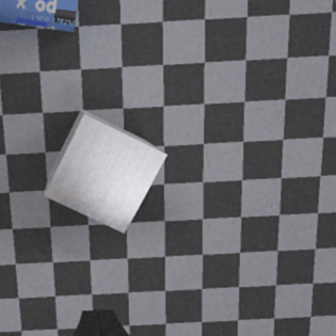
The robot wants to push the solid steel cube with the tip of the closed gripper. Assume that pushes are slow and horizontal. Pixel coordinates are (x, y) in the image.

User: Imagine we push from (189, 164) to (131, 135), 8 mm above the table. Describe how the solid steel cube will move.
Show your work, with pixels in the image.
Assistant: In the image, it goes mostly left.
The center of mass is at (100, 165). Projected to the push's height, it's at (99, 160).
The push's line passes above the center of mass.
Pushing left, above the center of mass, turns it counterclockwise.
Answer: It slides, and turns counterclockwise by about 40° (seen from above).
